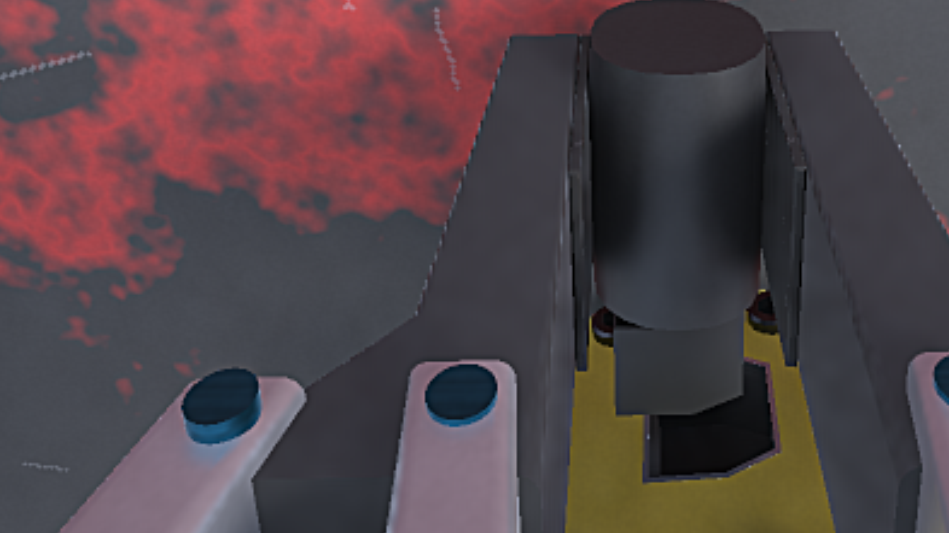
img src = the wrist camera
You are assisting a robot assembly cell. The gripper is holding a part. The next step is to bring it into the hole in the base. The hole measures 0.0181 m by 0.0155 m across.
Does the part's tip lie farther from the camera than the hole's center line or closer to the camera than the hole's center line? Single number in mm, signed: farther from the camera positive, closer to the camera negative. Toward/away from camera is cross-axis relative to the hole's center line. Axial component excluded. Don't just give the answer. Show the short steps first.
Tip at (676, 358), hole at (709, 410)
Gap along the axis ≈ 9.5 mm
Pushed straight in, it lands at (684, 416)
Its miss has a component of 3.0 px closer to the camera
Scale that way ≈ 6.53 px/mm
Offset = 3.0 / 6.53 = 0.5 mm
Final answer: -0.5
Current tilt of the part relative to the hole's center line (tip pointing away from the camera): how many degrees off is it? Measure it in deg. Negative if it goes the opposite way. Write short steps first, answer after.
Tip at (676, 358)
30 mm back along its center line: (676, 147)
If it were straight, that would be at (648, 153)
The difference has a component of 3.5 px farther from the camera
At about 5.07 px/mm, that's 3.5 / 5.07 = 0.7 mm
Its back end leans asin(0.7 / 30) = 1° that way, so its tip points closer to the camera
Final answer: -1
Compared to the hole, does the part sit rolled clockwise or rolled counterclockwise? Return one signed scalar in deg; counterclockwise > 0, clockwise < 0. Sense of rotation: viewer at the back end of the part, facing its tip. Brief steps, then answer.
Across its tip, its midline runs from (615, 359) to (736, 357)
Matched to the hole, that would run from (616, 357) to (736, 358)
So it's rolled about 2° counterclockwise
Final answer: 2
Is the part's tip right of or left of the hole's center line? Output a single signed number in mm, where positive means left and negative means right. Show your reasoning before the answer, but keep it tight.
Tip at (676, 358), hole at (709, 410)
Gap along the axis ≈ 9.5 mm
Pushed straight in, it lands at (684, 416)
Its miss has a component of 26.0 px left
Scale that way ≈ 7.85 px/mm
Offset = 26.0 / 7.85 = 3.3 mm
Final answer: 3.3
